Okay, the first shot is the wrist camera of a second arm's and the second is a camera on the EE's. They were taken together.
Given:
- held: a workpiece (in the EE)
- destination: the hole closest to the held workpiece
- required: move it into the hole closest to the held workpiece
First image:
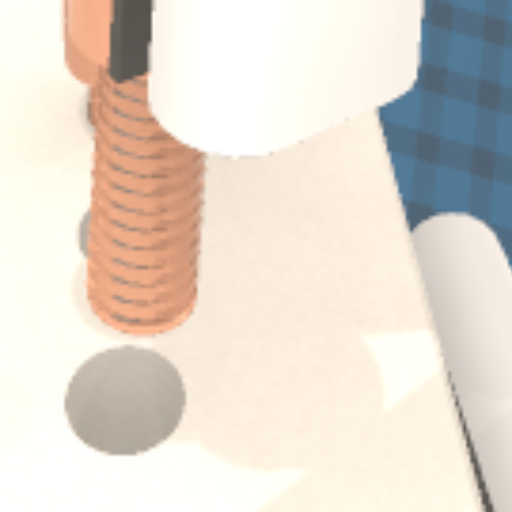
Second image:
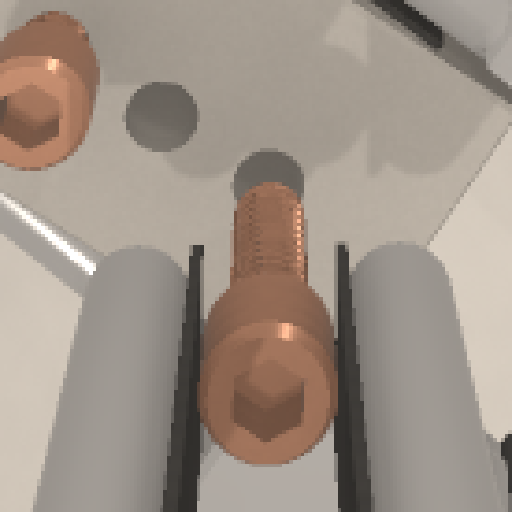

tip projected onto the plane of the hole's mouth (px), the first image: x=143, y=388

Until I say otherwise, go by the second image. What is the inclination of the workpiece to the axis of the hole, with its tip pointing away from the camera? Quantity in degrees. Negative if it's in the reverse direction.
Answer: 5

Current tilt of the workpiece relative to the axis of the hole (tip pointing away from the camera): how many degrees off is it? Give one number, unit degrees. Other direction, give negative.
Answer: 5
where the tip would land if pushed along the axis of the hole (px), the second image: x=269, y=173
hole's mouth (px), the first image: x=125, y=398
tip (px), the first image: x=141, y=293
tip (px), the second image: x=269, y=216

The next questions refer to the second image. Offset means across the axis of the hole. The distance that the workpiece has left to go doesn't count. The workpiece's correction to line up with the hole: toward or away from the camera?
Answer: Away

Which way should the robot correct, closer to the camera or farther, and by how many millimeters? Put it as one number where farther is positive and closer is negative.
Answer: +1.4 mm
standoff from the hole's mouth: 7.4 mm
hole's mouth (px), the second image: x=268, y=185
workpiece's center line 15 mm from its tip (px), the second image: x=268, y=307
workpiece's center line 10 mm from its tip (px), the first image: x=149, y=157

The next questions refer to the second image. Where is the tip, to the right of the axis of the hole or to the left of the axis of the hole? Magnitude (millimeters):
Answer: 0.1 mm right
